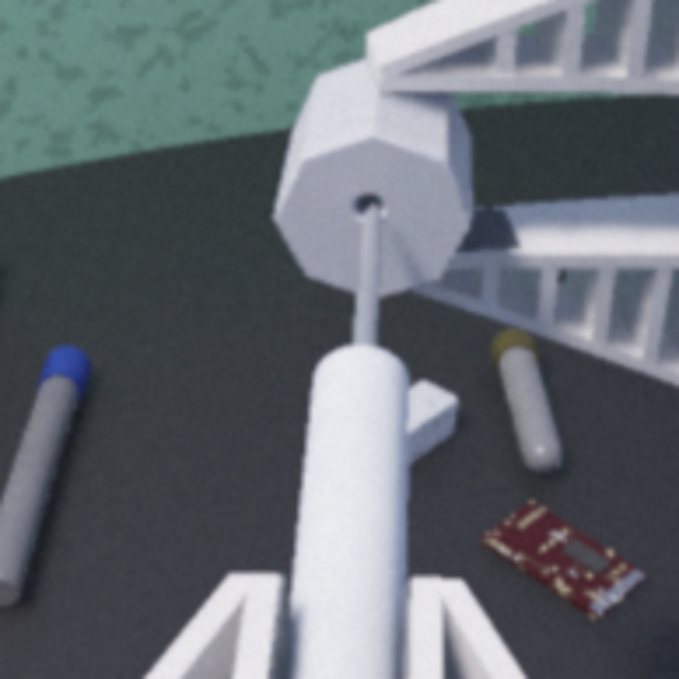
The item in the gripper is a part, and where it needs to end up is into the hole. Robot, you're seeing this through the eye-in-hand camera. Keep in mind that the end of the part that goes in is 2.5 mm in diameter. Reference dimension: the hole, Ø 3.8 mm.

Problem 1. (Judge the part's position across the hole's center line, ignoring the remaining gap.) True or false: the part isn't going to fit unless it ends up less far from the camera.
False

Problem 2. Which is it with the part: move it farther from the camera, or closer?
Move it farther from the camera, 1.3 mm.
